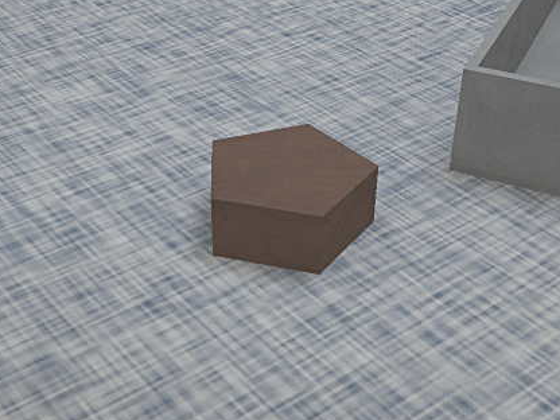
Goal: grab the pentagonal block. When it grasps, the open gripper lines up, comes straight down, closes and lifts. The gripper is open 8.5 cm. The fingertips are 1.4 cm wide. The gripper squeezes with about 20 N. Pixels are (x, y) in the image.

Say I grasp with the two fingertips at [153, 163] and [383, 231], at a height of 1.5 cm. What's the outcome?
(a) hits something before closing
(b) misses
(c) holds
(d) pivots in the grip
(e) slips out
c
